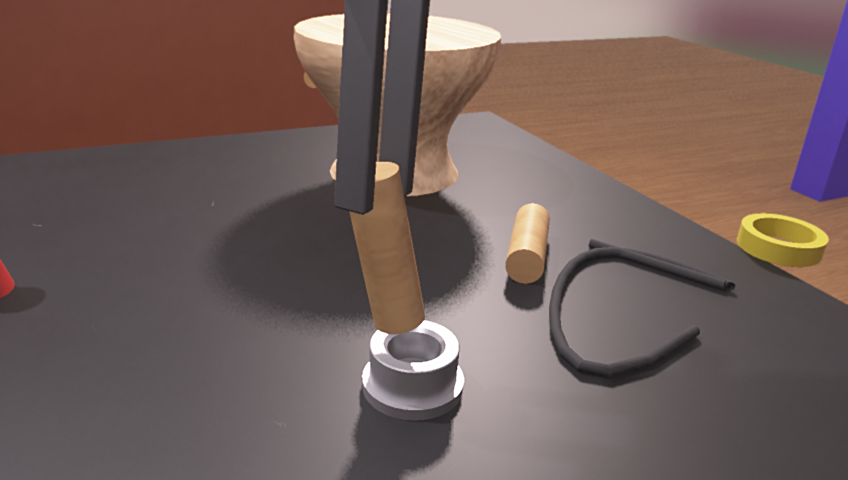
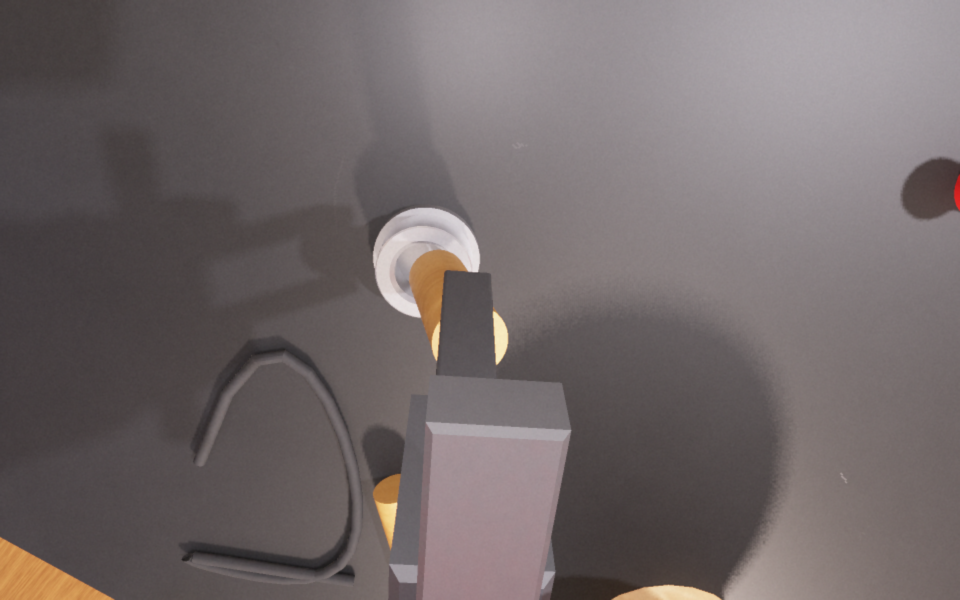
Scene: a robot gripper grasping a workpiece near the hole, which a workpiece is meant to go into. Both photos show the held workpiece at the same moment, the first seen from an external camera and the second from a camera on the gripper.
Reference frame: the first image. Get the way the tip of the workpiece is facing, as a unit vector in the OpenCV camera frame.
[0.15, 0.89, 0.44]
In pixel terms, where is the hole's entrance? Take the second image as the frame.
x=423, y=273
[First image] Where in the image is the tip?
x=399, y=319
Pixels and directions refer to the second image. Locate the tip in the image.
x=437, y=277
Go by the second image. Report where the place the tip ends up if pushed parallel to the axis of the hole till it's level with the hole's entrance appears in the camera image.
x=439, y=266
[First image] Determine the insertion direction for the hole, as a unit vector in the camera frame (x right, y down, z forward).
[-0.05, 0.89, 0.44]
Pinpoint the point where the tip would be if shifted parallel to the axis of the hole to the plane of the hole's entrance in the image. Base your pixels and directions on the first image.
x=398, y=343
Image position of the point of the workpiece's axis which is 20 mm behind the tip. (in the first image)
x=388, y=260
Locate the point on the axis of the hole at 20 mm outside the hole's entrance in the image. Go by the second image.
x=418, y=301
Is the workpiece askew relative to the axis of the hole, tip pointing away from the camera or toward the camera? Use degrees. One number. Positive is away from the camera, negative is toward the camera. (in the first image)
0
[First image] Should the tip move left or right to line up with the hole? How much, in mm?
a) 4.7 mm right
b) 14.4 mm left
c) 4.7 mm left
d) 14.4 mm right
a
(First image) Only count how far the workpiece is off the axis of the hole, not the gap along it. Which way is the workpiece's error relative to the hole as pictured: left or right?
Left
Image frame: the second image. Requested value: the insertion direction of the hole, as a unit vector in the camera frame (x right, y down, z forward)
[-0.02, -0.38, 0.92]
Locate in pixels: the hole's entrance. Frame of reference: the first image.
x=414, y=344
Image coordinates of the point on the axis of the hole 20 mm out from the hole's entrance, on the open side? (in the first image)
x=417, y=286
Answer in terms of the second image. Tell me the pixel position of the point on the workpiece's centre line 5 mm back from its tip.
x=440, y=283
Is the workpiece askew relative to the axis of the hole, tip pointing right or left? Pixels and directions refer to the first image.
right
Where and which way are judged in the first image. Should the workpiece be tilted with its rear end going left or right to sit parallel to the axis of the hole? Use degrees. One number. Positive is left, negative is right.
-11
